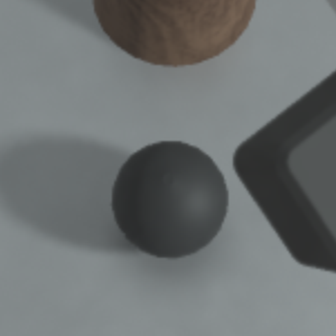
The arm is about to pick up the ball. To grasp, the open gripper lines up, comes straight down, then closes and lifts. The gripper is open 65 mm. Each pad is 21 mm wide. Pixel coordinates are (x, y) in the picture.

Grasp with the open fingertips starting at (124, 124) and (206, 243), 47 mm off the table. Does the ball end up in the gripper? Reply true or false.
false
